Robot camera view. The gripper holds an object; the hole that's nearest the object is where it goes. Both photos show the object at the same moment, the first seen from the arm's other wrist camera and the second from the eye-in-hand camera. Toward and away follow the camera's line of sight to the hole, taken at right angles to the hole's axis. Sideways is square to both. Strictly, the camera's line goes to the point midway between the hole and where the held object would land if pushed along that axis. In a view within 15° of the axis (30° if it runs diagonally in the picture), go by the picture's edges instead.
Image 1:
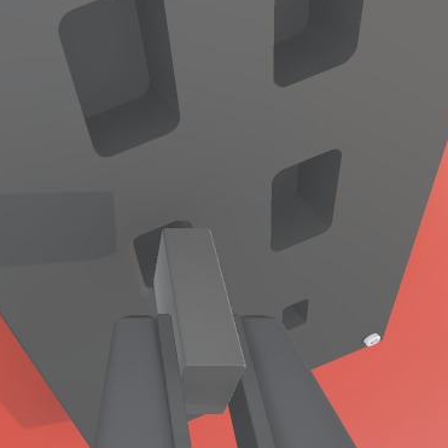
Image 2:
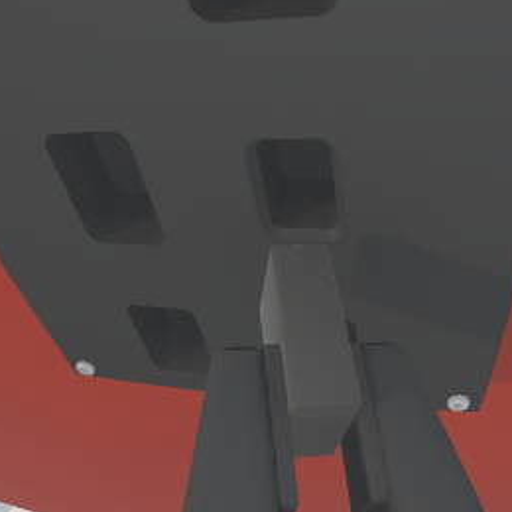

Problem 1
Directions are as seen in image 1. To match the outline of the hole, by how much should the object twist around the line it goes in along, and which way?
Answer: Anticlockwise, 15°.

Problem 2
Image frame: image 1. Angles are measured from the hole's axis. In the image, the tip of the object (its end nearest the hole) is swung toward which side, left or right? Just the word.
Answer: right

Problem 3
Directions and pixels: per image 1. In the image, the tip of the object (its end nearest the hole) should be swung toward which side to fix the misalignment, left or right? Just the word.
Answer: left

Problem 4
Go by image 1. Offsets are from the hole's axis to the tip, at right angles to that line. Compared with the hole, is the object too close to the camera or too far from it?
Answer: Too close
